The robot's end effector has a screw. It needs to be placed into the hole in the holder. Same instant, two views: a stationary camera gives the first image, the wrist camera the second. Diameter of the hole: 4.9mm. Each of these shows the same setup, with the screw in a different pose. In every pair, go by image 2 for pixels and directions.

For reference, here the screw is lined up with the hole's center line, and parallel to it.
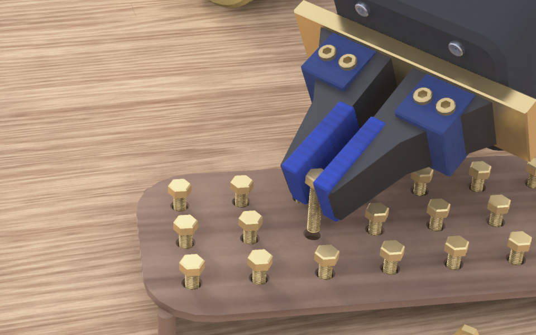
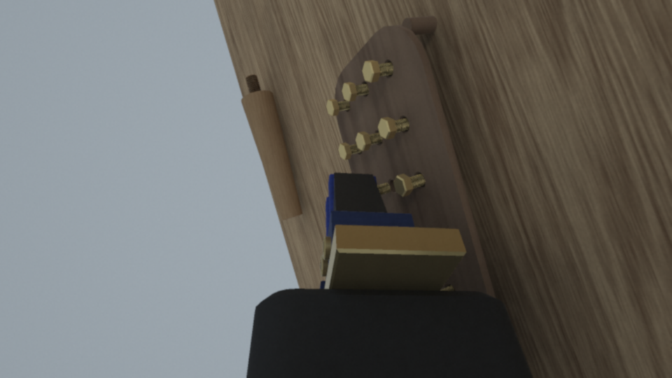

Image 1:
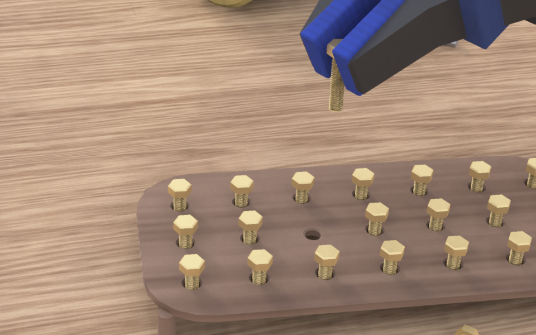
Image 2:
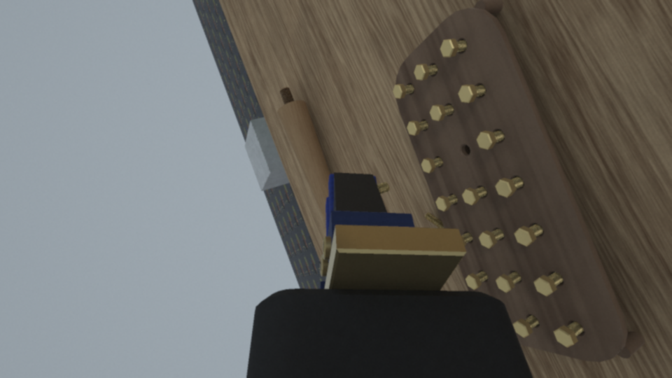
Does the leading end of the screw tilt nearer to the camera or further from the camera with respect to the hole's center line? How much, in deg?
1° further
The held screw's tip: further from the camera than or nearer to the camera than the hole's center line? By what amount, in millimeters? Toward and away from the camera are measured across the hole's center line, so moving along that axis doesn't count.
0.4 mm nearer
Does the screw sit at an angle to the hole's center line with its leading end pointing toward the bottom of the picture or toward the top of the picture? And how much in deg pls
0°
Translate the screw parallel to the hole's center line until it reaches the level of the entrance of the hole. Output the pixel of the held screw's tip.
(468, 158)

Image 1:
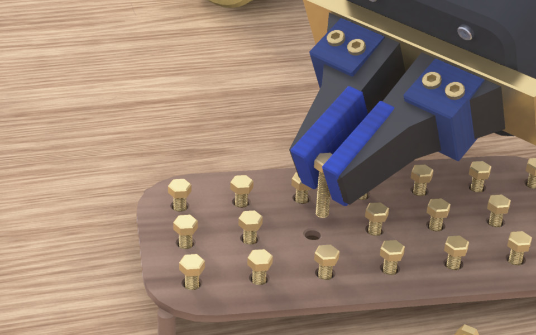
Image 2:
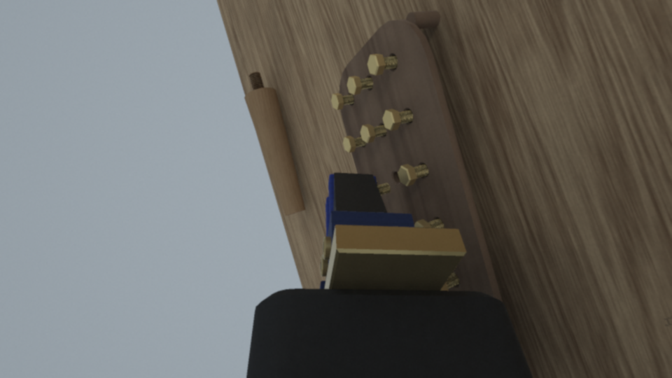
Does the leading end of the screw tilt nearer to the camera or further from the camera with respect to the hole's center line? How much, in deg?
0°
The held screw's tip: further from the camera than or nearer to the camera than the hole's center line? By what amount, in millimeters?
1.9 mm nearer
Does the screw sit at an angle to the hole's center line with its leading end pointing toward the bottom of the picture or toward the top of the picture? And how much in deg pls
0°
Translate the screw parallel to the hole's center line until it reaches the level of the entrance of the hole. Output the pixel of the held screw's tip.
(400, 184)

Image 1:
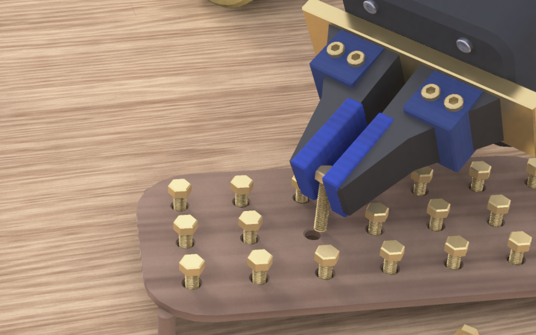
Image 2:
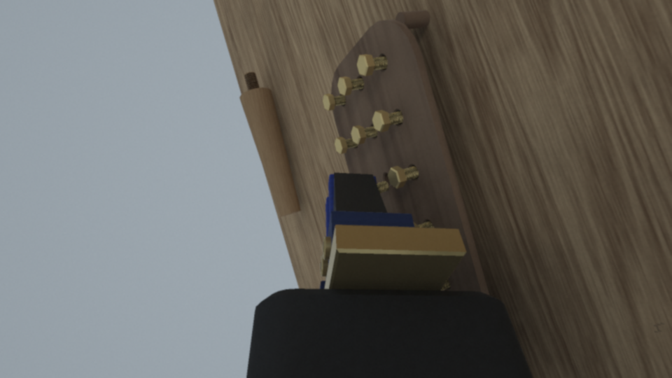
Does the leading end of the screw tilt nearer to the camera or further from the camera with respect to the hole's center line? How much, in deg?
6° further
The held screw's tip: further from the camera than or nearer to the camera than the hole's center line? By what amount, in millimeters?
0.4 mm nearer
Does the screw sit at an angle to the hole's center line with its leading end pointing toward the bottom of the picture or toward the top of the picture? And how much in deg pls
4° up
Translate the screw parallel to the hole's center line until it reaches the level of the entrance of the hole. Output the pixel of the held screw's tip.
(389, 184)

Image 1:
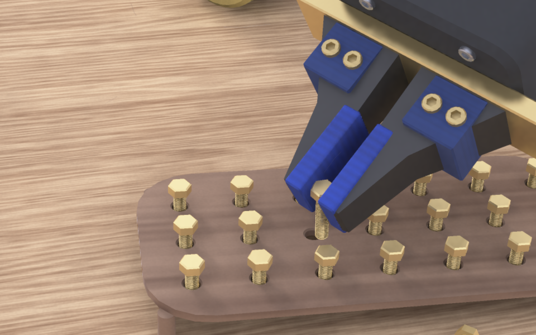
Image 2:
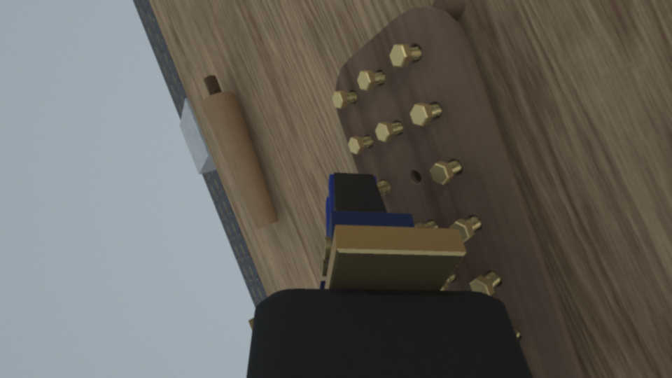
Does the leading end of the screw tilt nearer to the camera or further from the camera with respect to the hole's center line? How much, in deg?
10° nearer
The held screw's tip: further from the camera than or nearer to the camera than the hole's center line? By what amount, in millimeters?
8.7 mm further
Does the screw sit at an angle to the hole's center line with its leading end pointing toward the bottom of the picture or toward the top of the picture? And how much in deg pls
6° down
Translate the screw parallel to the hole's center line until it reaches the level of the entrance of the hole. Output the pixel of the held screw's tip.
(399, 182)
